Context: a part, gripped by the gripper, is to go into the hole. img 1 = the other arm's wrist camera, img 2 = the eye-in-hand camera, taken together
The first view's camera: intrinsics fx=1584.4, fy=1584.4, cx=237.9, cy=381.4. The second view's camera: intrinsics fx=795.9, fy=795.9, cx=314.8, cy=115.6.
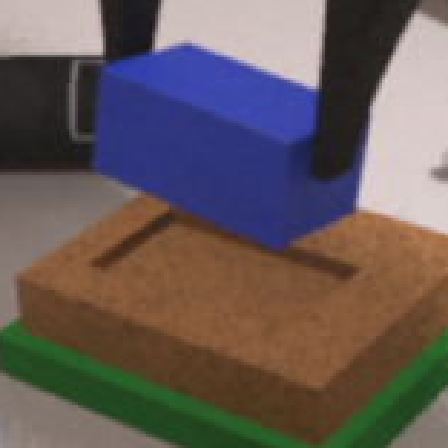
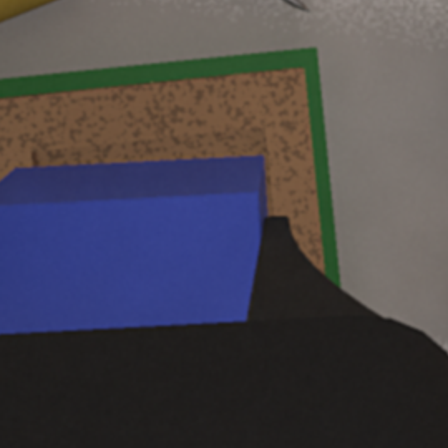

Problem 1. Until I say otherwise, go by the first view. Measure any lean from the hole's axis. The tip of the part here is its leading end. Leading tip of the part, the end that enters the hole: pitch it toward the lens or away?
Away

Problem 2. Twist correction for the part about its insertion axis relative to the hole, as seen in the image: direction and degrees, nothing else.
counterclockwise 2.6°

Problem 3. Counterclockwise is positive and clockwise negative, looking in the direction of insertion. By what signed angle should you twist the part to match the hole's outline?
+2.6°

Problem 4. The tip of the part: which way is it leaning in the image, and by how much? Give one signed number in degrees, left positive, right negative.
8.3°

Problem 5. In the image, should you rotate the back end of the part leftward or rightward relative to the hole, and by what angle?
Leftward, 8.3°
